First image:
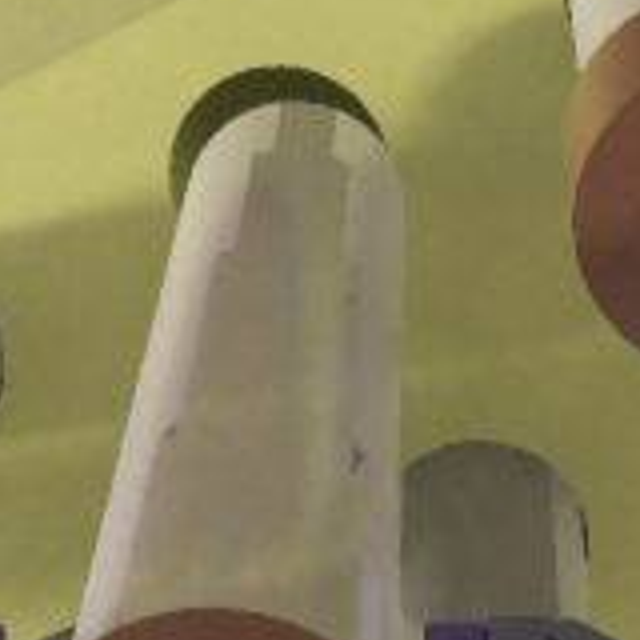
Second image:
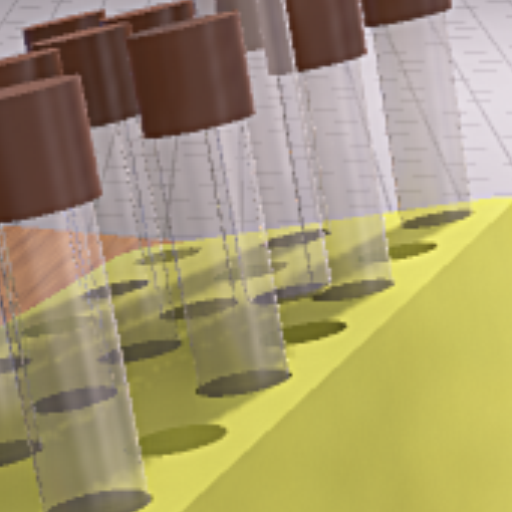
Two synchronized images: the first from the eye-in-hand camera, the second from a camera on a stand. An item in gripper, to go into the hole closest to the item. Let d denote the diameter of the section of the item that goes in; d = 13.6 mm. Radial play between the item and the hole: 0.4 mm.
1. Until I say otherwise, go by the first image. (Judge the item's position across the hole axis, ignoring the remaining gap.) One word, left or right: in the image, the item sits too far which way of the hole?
right
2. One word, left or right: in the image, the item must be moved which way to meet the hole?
left
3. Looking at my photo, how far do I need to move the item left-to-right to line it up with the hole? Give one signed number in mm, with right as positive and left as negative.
-1 mm
